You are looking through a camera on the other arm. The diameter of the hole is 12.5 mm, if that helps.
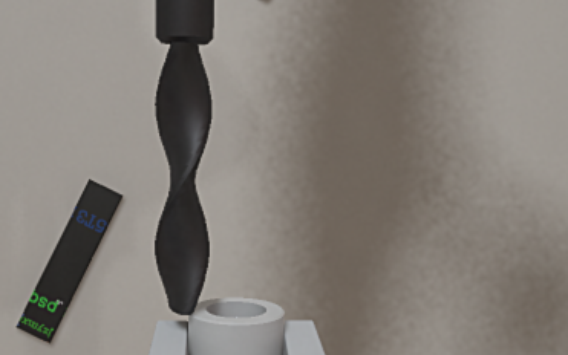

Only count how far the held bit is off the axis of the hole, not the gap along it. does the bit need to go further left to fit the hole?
no

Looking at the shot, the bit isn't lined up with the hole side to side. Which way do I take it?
Right

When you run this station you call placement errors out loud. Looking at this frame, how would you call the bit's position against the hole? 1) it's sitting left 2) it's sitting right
1
